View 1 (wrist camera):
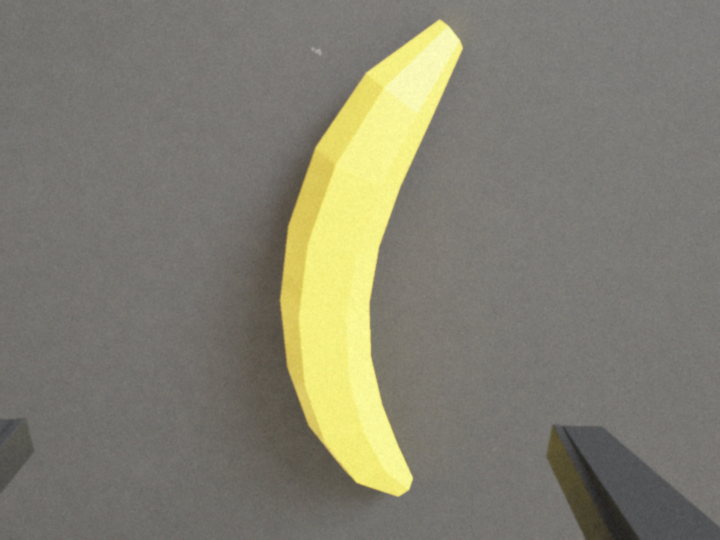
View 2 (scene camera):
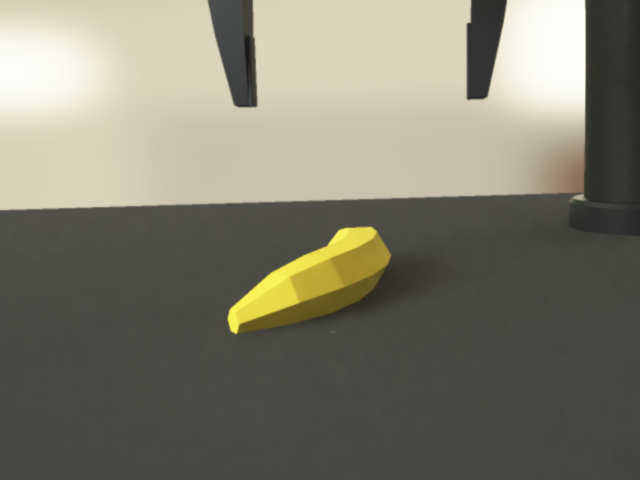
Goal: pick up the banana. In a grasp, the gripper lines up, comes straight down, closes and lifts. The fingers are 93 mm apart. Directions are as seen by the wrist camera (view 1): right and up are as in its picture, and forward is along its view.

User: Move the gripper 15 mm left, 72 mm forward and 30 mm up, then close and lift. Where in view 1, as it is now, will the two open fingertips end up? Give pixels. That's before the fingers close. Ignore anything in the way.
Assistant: [122, 266] and [419, 271]

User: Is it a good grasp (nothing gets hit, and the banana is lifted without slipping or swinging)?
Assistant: Yes.

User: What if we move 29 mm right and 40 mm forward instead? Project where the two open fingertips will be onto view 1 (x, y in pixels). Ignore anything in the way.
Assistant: [242, 386] and [607, 390]
